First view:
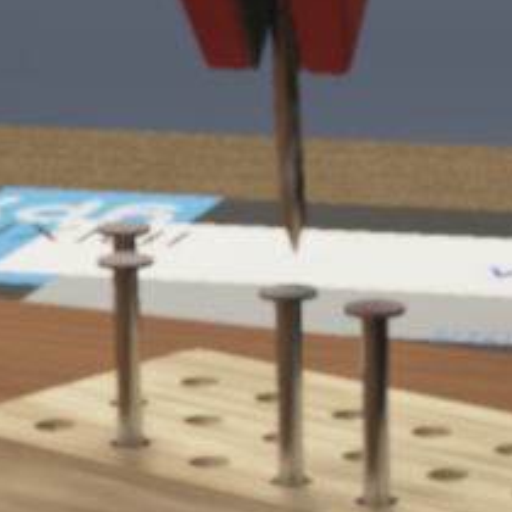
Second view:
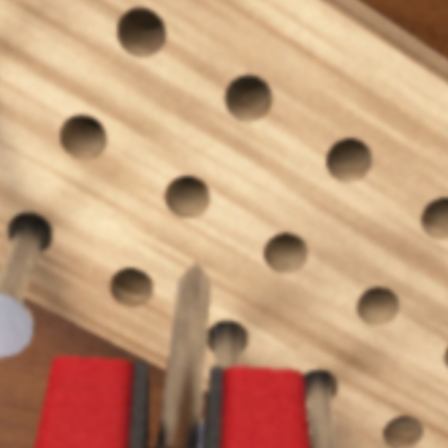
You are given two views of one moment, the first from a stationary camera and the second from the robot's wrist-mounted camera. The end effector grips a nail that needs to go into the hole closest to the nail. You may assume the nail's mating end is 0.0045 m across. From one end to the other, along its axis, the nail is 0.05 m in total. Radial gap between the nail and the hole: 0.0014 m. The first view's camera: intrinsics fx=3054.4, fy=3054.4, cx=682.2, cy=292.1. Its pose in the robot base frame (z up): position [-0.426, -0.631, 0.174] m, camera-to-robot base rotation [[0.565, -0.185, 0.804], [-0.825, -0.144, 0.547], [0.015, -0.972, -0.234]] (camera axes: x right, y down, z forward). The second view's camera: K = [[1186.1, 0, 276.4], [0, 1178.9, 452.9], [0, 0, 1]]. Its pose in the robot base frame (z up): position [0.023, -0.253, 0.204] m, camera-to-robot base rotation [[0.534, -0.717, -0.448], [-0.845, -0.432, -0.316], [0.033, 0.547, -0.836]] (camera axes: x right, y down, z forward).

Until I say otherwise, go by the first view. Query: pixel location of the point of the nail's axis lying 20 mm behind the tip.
(289, 142)

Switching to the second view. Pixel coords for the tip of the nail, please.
(196, 262)

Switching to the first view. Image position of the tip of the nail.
(295, 254)

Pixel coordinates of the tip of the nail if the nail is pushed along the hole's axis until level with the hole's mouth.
(297, 433)

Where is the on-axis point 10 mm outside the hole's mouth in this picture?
(281, 382)

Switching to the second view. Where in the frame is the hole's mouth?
(187, 197)

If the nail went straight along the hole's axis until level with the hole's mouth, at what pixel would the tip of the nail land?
(201, 178)

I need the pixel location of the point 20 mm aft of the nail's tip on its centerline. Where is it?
(188, 338)

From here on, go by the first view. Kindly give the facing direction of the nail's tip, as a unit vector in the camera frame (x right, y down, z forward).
[0.01, 0.96, 0.28]

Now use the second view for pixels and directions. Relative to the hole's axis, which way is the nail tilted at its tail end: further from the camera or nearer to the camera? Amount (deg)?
3° further

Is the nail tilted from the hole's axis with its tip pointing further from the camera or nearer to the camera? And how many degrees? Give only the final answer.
3° nearer

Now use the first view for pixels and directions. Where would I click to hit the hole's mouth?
(282, 437)

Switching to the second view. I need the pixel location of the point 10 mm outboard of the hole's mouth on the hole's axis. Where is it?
(185, 221)

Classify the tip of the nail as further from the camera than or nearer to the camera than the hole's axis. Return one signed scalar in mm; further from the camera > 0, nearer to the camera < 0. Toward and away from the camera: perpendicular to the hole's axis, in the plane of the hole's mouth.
-3

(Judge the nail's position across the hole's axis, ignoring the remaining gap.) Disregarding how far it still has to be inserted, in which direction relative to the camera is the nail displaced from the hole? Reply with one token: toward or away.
toward

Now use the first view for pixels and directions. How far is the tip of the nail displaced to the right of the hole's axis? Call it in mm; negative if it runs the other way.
+3

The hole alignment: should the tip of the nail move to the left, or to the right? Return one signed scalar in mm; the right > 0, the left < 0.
-3

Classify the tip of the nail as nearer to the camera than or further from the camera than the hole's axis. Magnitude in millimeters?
3 mm further

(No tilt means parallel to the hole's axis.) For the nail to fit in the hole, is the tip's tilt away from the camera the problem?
Yes

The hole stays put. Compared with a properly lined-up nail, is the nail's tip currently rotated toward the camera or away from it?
The tip is rotated 3° away from the camera.
